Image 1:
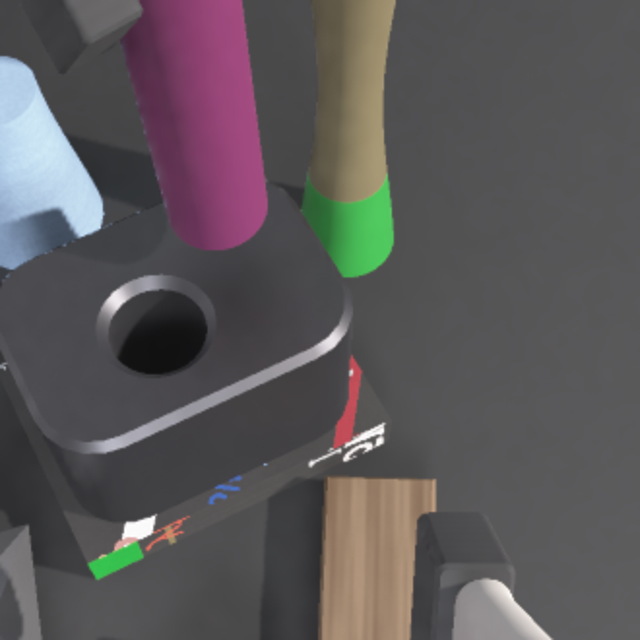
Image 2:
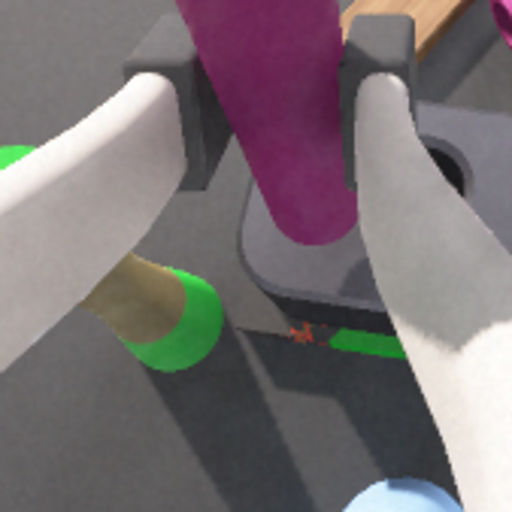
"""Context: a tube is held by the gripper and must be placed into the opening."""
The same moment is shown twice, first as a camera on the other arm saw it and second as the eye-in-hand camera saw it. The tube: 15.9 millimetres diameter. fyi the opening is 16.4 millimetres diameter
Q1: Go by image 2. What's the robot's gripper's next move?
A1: Tilt the tube's top 3 degrees to the left, pivoting on its tip. Move the tube 18.2 mm to the right. Then slide it straight in.
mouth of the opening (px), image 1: (156,325)
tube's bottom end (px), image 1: (217,207)
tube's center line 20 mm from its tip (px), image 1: (199,115)
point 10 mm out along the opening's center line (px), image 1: (146,288)
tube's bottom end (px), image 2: (316,200)
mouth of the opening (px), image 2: (420,185)
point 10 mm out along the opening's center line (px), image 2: (418,167)
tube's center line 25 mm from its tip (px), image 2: (301,147)
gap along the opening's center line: 10.1 mm
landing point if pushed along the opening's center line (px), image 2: (324,216)
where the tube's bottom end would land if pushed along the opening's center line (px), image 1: (223,248)
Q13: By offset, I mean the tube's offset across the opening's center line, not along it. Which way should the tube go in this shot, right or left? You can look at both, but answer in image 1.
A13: It should go left.
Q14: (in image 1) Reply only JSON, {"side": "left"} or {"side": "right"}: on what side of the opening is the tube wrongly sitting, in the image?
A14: {"side": "right"}
